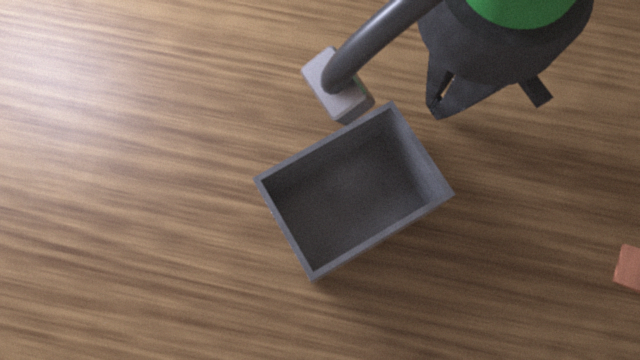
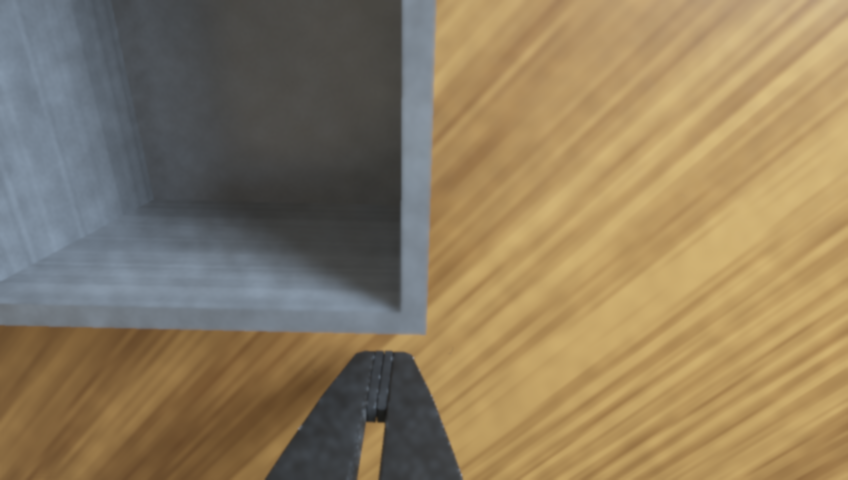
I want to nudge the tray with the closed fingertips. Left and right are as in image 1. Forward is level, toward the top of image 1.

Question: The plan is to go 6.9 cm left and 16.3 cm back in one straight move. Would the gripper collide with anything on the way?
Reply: Yes.
